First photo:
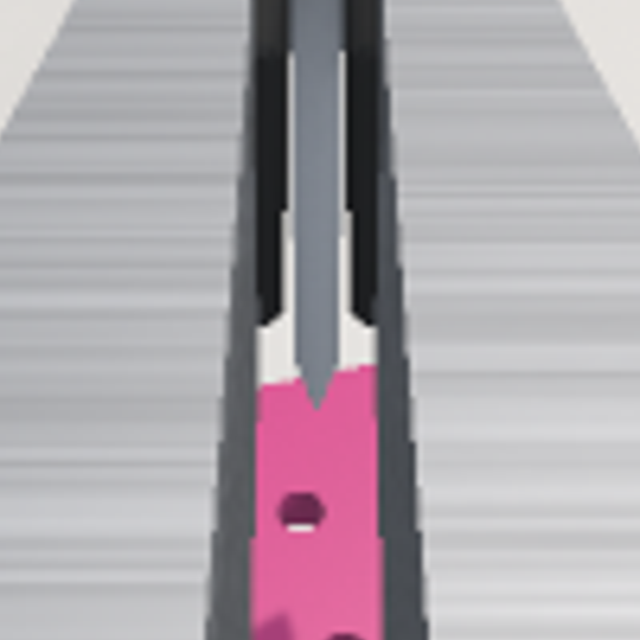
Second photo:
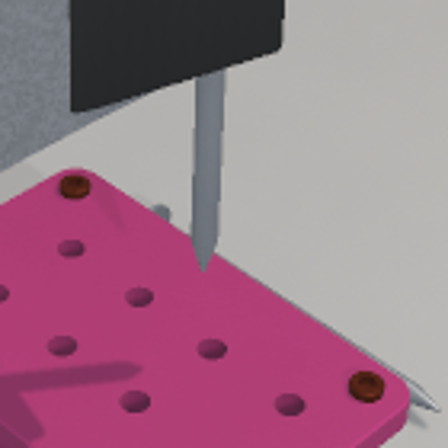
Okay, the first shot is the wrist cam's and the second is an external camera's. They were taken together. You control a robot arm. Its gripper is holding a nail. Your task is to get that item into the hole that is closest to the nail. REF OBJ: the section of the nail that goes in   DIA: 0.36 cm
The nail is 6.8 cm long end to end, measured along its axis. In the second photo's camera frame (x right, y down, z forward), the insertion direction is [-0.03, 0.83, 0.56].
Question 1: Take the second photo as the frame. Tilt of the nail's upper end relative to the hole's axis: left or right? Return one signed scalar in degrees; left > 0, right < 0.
0

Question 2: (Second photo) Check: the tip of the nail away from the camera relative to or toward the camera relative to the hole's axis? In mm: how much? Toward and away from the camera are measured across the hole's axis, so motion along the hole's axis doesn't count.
toward, 2.7 mm

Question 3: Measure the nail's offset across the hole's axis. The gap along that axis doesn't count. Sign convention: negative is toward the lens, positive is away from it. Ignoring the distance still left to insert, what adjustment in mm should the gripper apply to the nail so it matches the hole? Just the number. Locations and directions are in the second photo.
2.7
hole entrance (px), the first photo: [300, 511]
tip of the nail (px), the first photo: [316, 405]
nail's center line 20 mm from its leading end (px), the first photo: [316, 221]
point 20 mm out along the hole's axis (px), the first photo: [299, 349]
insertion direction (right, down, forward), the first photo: [0.00, 0.83, 0.56]
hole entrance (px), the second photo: [211, 349]
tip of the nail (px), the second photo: [203, 270]
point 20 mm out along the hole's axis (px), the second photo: [216, 238]
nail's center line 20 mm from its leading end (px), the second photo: [207, 149]
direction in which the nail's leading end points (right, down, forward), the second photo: [-0.03, 0.83, 0.56]
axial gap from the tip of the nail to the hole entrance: 16.6 mm
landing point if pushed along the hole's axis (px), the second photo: [199, 362]
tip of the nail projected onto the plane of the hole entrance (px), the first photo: [316, 538]
